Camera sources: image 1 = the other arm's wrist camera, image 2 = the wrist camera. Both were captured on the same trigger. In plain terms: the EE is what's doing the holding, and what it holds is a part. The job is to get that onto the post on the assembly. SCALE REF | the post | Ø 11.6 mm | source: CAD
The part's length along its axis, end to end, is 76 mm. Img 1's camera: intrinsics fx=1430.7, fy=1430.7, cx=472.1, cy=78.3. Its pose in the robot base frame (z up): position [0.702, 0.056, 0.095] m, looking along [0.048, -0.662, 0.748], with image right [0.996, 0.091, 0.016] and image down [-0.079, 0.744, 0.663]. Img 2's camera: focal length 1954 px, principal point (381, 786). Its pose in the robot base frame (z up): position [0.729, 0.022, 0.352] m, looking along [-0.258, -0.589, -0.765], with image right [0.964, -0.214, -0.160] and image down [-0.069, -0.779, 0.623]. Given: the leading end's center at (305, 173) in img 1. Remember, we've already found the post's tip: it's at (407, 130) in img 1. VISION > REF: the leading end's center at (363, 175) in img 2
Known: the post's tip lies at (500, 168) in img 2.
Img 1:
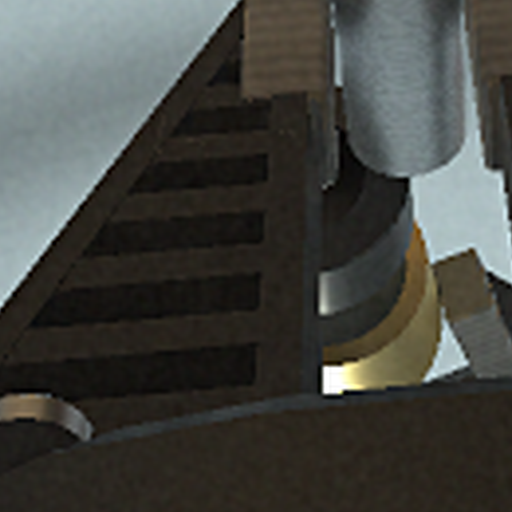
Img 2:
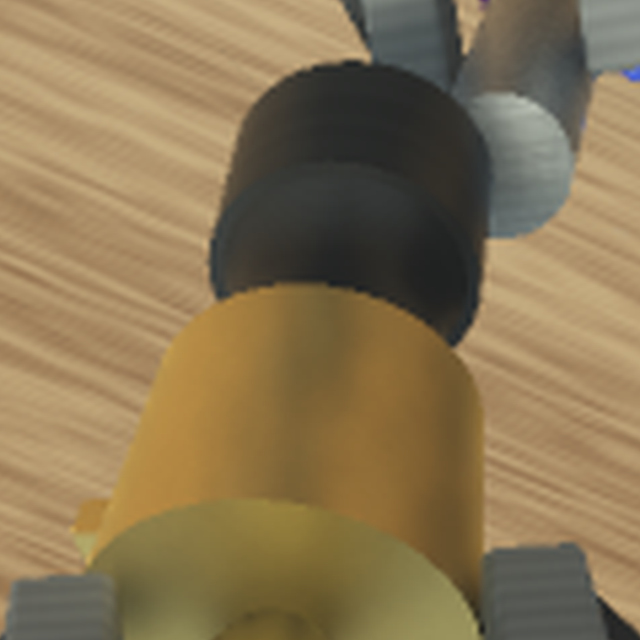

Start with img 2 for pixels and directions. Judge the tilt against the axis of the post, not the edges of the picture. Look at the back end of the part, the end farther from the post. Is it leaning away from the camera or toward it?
Away

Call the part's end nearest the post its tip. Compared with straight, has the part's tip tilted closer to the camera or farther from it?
Closer to the camera.

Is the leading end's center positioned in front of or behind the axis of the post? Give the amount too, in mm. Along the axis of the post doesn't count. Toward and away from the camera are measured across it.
Behind, 4 mm

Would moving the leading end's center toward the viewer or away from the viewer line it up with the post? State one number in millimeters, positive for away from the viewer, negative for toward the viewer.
-4

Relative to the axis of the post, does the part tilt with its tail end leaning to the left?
No

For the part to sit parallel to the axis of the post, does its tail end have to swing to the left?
Yes

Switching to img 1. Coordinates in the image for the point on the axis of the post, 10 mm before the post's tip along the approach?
(412, 193)

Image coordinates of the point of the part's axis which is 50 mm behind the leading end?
(340, 326)

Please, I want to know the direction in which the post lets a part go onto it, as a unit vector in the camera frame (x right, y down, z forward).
[-0.02, -0.68, -0.74]

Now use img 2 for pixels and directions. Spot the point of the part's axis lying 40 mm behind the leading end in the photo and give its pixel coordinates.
(295, 551)

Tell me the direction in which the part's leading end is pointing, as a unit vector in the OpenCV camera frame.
[0.11, -0.80, 0.59]

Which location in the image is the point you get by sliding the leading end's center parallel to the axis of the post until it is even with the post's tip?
(369, 162)

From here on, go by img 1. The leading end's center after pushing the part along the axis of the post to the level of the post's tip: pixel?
(302, 155)

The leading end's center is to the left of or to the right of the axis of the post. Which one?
Left

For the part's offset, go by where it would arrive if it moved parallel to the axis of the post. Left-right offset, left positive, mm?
10 mm
